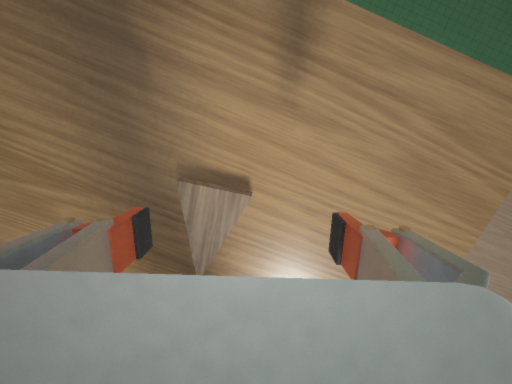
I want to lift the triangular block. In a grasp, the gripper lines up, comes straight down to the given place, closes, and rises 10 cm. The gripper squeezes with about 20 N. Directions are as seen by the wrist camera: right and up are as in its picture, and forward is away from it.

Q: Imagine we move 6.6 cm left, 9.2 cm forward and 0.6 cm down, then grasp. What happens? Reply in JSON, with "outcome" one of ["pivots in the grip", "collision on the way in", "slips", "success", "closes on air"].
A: {"outcome": "collision on the way in"}
